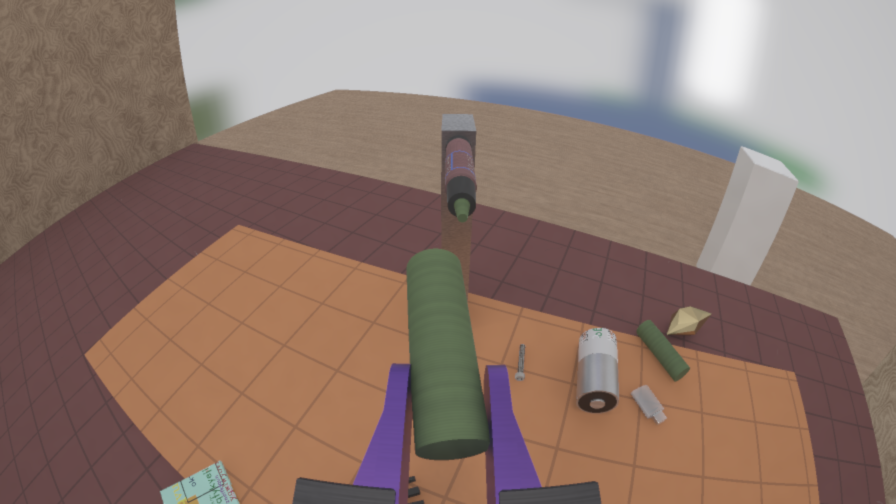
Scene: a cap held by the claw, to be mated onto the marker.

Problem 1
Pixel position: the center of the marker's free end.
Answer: (462, 218)
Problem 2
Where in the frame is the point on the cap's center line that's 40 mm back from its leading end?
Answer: (448, 408)
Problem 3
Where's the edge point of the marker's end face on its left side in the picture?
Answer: (457, 218)
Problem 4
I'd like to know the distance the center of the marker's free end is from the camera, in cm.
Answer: 12.1 cm
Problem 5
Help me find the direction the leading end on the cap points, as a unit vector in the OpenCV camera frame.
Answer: [-0.11, -0.69, 0.72]
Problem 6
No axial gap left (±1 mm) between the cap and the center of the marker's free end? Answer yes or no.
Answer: no
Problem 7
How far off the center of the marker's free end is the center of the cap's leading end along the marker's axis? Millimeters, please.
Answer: 27 mm
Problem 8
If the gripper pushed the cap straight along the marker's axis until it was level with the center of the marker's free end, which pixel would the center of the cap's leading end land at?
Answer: (436, 216)
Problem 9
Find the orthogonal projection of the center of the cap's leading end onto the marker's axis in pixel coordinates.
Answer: (465, 269)
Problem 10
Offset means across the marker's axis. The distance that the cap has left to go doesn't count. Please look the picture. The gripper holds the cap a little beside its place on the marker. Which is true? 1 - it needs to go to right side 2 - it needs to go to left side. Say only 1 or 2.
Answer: 1
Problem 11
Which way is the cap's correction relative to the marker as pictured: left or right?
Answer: Right
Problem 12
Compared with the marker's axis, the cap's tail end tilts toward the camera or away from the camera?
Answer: away
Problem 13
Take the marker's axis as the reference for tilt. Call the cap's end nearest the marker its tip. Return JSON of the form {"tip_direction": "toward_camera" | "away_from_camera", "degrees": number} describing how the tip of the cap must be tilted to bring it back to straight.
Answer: {"tip_direction": "away_from_camera", "degrees": 7}
